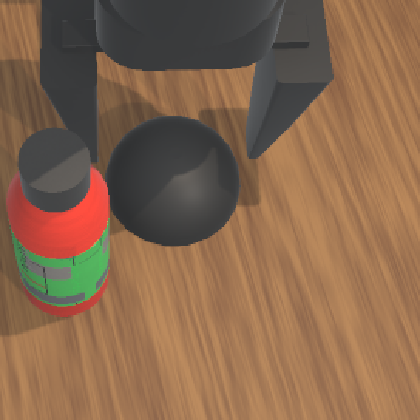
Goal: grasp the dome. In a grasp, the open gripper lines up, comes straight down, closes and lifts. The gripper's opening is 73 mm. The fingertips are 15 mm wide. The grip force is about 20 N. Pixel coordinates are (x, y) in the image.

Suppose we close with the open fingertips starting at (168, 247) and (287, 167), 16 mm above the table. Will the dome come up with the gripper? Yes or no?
No
